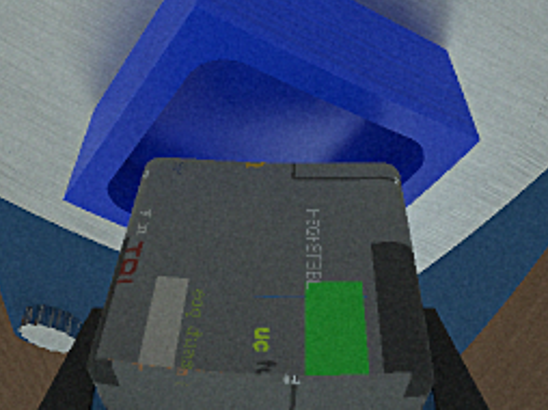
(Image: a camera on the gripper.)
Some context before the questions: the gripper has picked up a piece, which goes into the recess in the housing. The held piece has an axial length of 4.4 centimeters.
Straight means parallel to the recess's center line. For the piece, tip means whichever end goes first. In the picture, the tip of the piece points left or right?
right
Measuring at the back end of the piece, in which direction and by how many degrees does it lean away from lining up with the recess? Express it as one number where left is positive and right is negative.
+2°
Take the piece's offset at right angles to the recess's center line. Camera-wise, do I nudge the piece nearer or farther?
nearer
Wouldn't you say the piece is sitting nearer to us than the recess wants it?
No
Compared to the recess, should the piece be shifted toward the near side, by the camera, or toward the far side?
Toward the near side, 3.7 mm.
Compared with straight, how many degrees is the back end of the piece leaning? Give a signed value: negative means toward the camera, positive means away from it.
-4°
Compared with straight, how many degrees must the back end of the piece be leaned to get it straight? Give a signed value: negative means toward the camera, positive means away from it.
+4°
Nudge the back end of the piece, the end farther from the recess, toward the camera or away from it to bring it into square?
Away from it
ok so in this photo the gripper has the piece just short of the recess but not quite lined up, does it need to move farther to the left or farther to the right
farther to the left
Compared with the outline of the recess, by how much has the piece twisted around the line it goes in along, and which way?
Anticlockwise, 32°.
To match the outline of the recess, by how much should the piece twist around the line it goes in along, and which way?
Clockwise, 32°.
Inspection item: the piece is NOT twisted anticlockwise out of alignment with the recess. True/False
False
